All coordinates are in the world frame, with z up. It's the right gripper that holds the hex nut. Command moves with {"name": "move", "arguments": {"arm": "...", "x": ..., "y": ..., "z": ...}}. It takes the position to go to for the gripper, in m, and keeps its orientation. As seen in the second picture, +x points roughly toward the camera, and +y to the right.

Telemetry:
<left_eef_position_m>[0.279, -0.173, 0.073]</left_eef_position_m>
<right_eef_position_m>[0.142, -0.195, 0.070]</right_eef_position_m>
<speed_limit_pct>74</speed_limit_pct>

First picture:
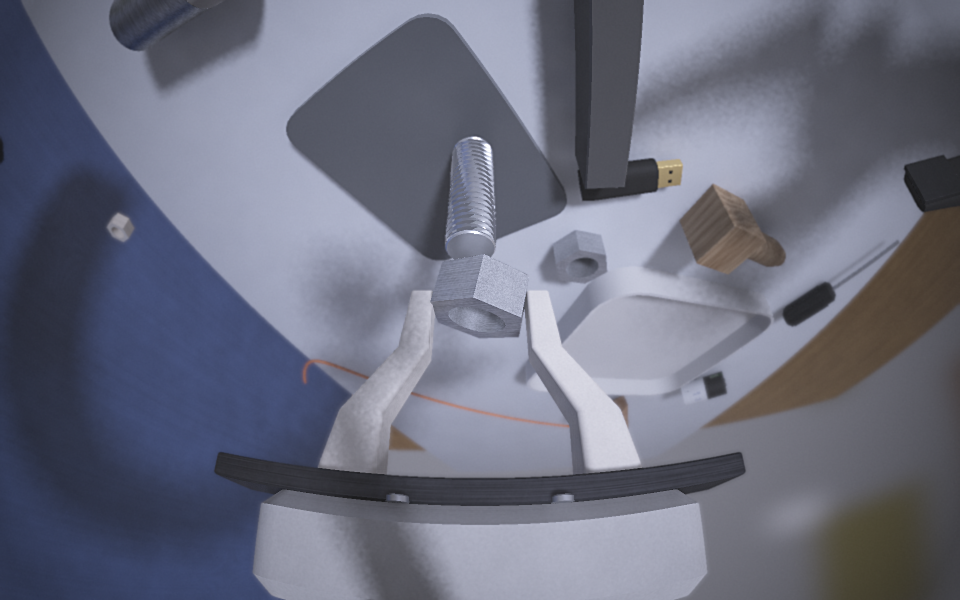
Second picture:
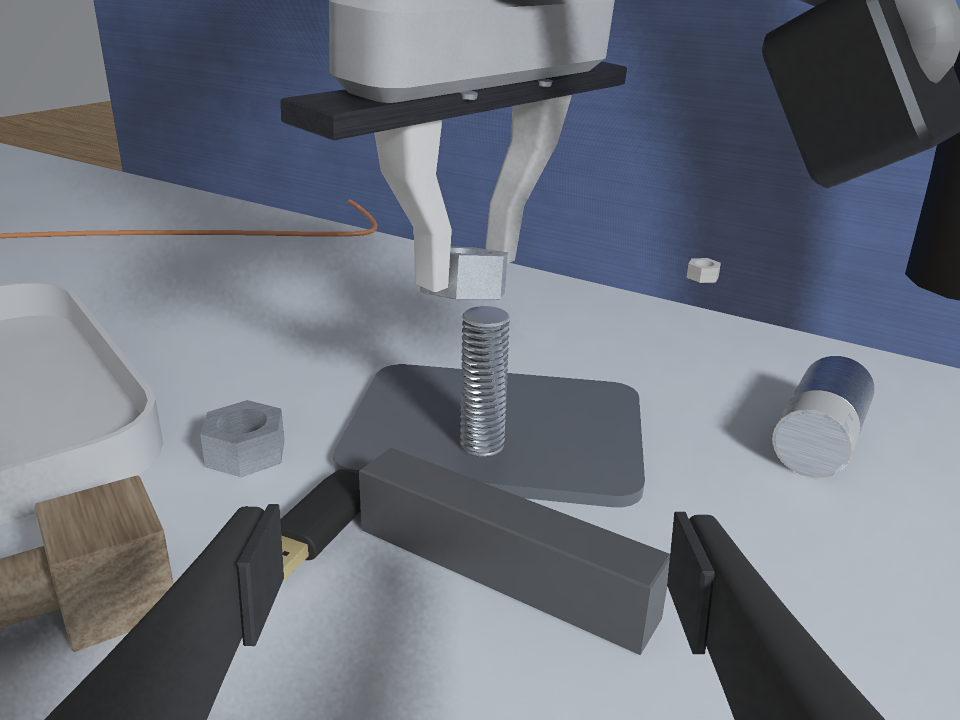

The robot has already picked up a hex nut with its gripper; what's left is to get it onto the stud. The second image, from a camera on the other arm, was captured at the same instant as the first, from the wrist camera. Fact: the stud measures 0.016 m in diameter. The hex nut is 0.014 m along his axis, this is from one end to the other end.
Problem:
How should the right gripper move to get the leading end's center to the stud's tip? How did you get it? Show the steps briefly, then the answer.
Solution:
Now at [0.142, -0.195, 0.070]
Move by [-0.001, 0.008, -0.007]
x: 0.142 - 0.001 = 0.141
y: -0.195 + 0.008 = -0.187
z: 0.070 - 0.007 = 0.063
Final answer: {"name": "move", "arguments": {"arm": "right", "x": 0.141, "y": -0.187, "z": 0.063}}
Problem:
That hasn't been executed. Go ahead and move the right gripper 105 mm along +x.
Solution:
{"name": "move", "arguments": {"arm": "right", "x": 0.247, "y": -0.195, "z": 0.070}}
